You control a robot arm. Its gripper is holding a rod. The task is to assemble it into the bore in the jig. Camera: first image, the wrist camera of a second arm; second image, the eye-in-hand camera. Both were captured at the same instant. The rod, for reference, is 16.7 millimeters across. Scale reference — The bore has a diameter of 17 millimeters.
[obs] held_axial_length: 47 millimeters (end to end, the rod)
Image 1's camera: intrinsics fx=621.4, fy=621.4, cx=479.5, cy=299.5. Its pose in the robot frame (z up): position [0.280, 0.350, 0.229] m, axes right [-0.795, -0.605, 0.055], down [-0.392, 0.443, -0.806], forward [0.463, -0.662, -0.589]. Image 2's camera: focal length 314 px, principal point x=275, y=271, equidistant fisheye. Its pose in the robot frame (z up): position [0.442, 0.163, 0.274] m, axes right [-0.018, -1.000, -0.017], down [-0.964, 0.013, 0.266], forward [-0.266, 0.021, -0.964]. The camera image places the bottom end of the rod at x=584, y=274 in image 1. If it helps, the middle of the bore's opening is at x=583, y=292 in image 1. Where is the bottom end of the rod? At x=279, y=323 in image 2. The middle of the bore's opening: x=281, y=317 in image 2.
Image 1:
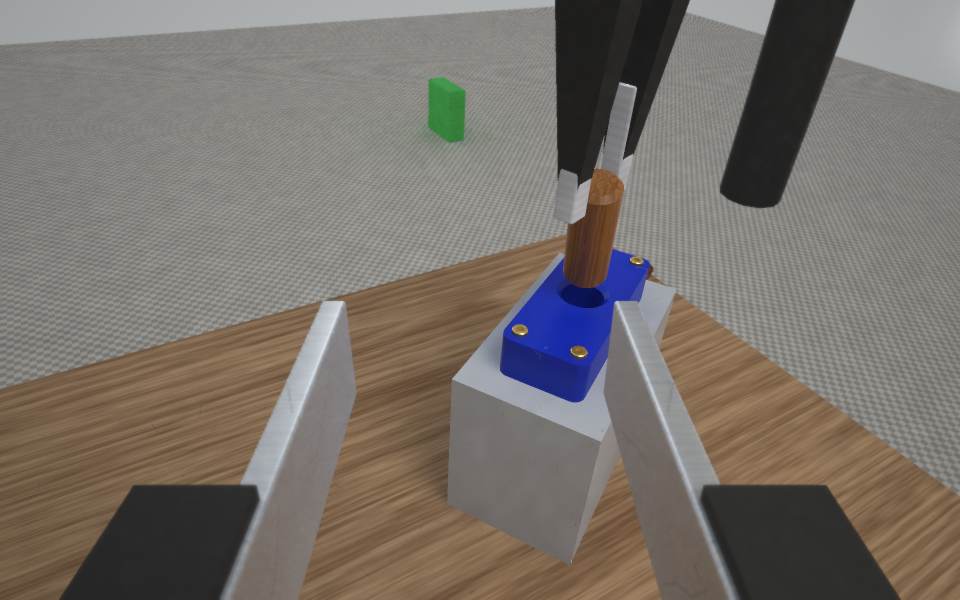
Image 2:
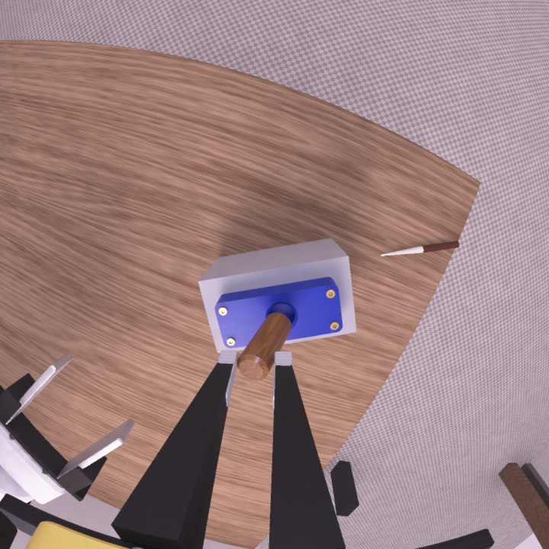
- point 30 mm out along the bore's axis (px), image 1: x=595, y=224
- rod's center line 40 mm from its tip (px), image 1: x=596, y=197
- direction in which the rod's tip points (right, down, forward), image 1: [0.04, 0.60, 0.80]
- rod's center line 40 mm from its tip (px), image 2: x=255, y=362
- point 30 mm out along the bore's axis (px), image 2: x=281, y=339
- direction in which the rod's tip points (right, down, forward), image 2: [0.31, -0.36, 0.88]
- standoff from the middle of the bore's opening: 9.3 mm
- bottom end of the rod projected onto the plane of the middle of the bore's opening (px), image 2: x=279, y=317
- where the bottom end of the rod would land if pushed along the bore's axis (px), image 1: x=581, y=293
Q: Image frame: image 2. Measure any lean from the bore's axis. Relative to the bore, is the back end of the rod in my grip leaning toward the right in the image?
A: No
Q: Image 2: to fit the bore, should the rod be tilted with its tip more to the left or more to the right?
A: left
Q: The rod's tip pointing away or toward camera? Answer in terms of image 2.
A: toward
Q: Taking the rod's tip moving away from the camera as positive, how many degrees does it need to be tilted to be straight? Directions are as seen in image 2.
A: 7°
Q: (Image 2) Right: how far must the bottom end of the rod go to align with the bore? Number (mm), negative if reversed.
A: +1.5
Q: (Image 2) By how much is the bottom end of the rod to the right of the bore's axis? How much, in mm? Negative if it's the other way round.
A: -1.5
